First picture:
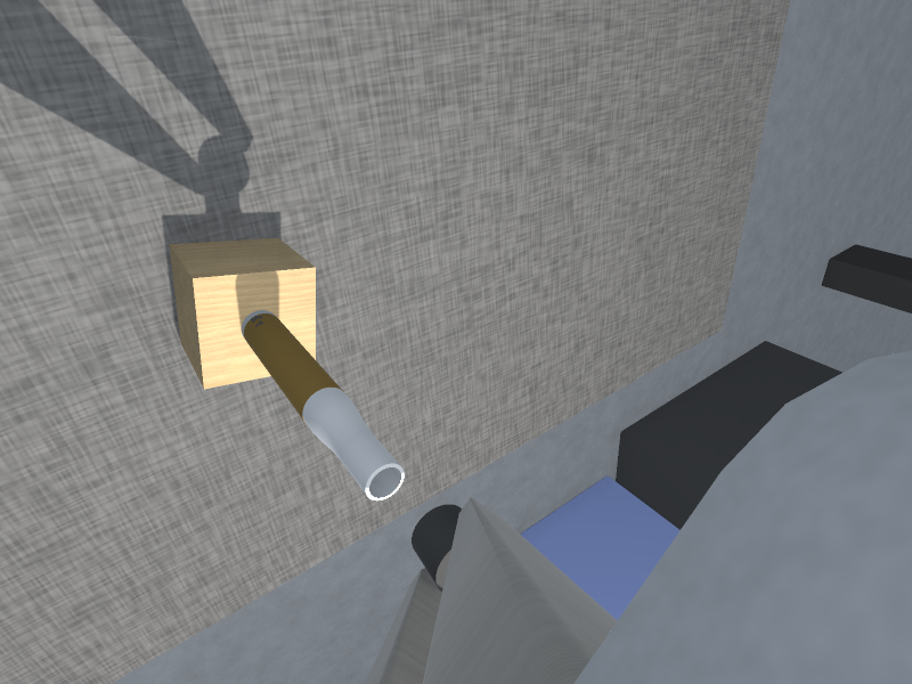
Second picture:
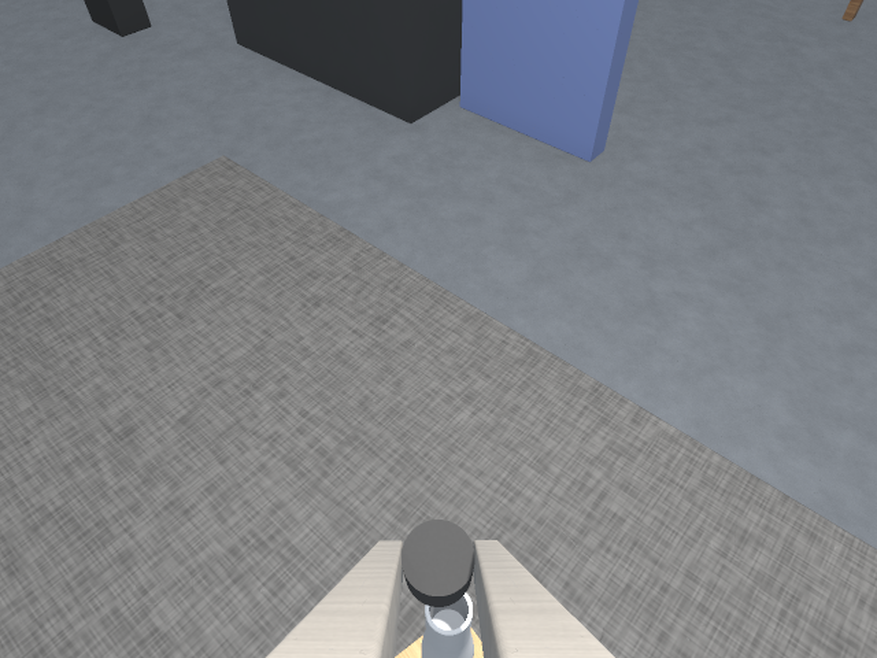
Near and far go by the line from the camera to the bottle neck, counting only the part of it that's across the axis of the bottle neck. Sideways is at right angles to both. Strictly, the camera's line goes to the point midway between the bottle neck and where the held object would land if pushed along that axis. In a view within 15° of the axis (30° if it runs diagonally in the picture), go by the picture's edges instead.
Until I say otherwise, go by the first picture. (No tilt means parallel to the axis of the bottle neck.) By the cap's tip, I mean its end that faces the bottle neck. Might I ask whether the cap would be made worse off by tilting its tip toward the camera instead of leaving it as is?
No
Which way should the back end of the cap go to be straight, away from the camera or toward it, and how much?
Away from the camera, 8 degrees.
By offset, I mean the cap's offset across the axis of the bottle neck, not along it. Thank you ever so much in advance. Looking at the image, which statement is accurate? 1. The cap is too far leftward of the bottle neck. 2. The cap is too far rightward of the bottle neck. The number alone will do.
2
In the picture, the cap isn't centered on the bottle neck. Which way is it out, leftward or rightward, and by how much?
Rightward, 2.8 mm
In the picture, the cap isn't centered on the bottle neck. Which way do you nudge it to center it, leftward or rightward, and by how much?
Leftward, 2.8 mm
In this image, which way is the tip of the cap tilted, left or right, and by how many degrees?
Right, 3 degrees
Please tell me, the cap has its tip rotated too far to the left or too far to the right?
Too far to the right.
